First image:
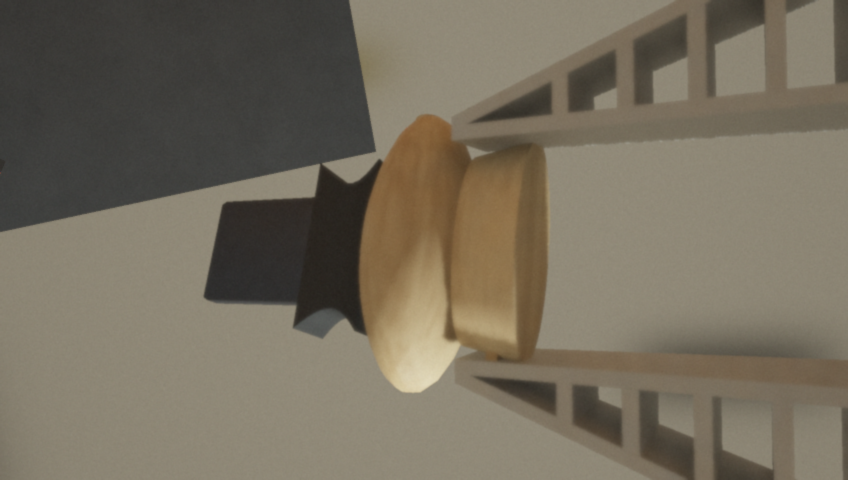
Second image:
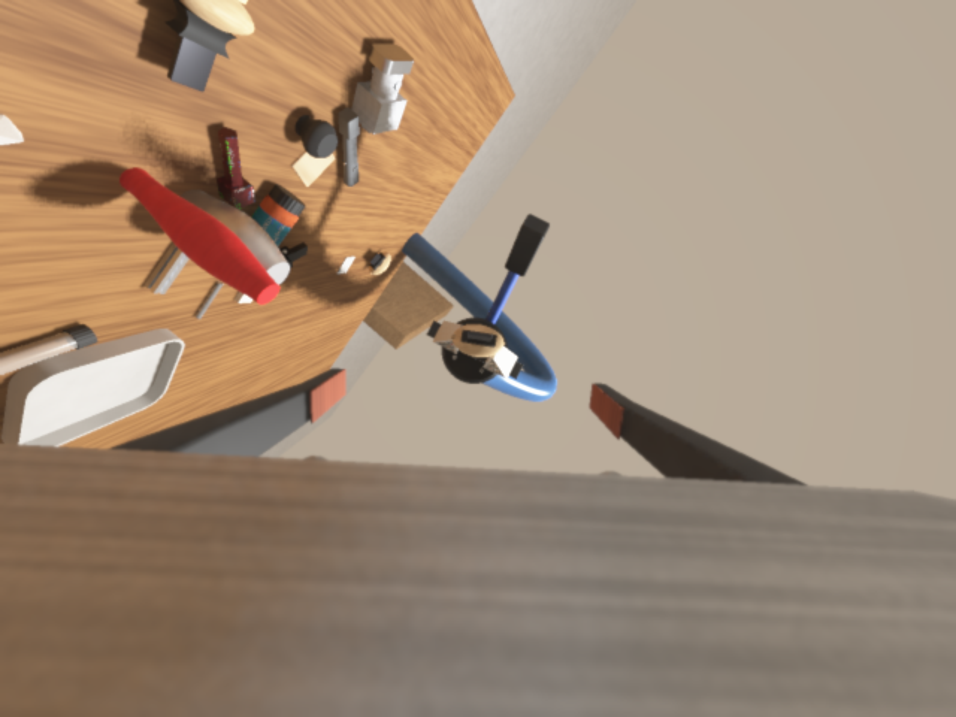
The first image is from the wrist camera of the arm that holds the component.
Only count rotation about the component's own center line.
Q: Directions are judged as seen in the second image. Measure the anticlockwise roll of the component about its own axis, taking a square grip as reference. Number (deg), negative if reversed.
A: +17
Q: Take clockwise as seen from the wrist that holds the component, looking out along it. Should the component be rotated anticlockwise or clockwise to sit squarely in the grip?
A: anticlockwise
